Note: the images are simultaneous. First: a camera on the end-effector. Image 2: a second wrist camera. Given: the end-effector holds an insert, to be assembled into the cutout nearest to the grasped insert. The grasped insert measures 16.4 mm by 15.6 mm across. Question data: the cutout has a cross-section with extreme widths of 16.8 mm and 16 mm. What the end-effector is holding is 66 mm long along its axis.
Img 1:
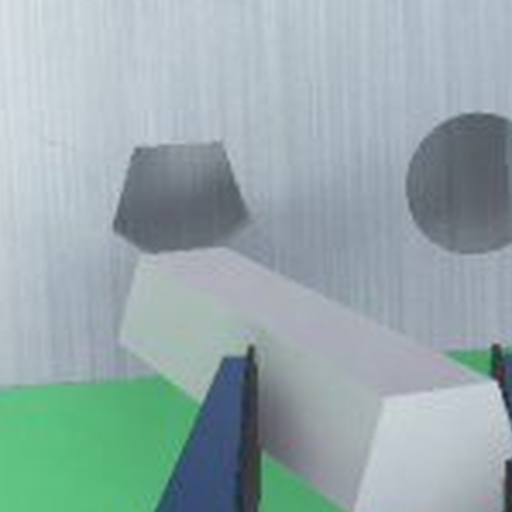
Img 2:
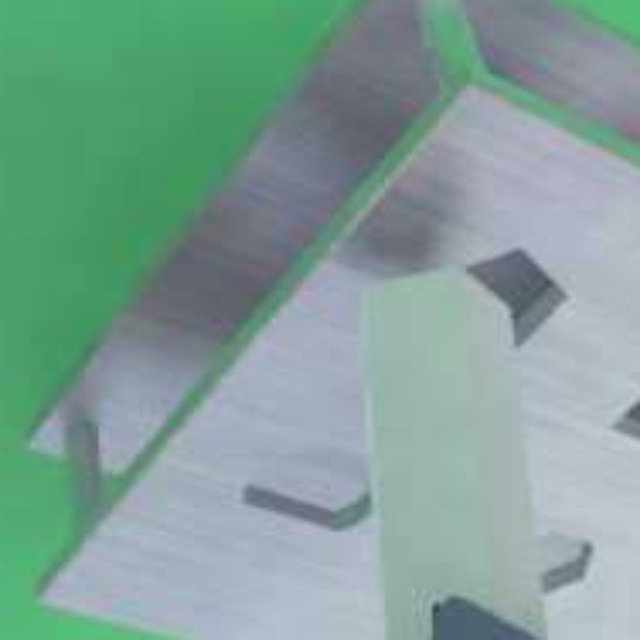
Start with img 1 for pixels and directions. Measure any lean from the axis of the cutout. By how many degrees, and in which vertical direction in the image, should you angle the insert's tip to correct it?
2° up

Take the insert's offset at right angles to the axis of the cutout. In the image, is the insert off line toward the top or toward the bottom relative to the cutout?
Toward the bottom

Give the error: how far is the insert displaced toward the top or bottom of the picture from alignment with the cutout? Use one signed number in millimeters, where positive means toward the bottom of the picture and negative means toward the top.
+11 mm

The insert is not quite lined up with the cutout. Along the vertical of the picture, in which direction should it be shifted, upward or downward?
Upward

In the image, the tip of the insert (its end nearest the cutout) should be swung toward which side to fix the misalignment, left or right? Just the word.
right

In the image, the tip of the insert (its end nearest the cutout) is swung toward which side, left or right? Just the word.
left

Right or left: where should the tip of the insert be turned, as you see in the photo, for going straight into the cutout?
right
